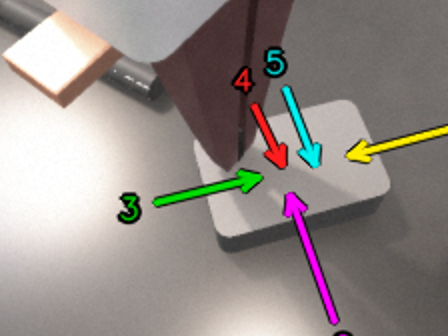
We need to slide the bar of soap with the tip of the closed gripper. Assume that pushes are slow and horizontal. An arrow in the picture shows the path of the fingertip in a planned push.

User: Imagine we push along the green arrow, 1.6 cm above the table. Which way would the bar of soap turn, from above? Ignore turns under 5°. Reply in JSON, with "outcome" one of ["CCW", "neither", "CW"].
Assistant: {"outcome": "neither"}

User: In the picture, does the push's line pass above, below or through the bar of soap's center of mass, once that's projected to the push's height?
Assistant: Through it

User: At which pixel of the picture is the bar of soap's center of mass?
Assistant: (288, 174)

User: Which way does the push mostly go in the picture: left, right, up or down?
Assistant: right

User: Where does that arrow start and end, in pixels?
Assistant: From (156, 202) to (257, 177)
